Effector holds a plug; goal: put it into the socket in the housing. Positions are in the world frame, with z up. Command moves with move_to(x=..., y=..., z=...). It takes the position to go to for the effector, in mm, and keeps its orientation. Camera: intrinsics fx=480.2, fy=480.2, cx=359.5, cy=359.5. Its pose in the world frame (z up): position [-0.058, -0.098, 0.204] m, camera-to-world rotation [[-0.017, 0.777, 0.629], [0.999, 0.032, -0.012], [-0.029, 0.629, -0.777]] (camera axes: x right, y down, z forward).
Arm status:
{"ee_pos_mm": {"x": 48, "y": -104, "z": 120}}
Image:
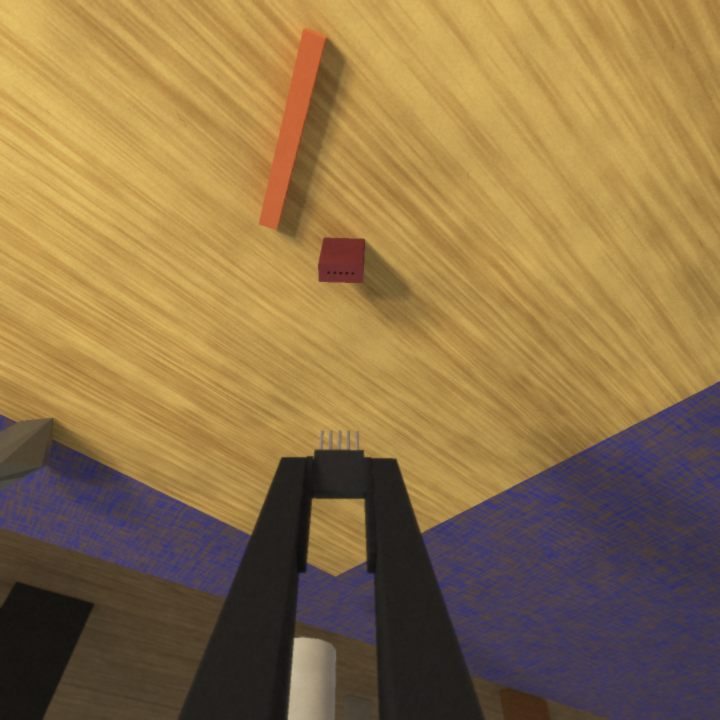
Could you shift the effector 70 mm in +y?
move_to(x=48, y=-34, z=120)
